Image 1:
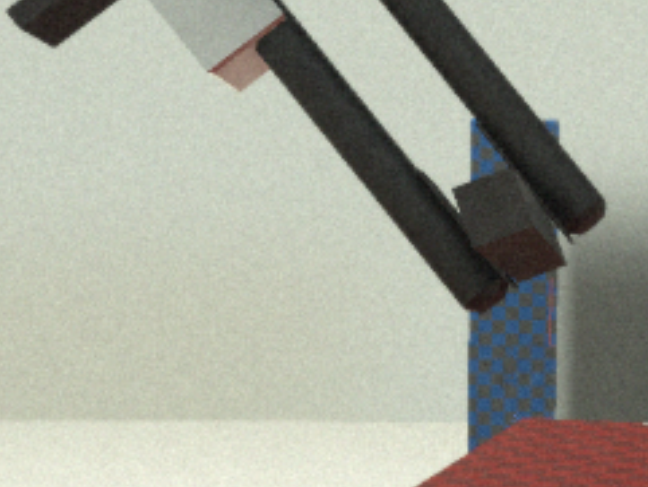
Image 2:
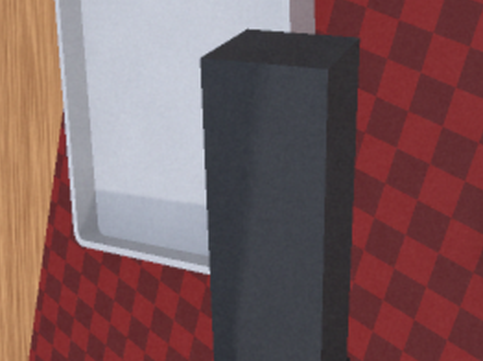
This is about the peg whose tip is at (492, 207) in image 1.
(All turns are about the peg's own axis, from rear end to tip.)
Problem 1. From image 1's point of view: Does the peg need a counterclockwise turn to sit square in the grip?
yes
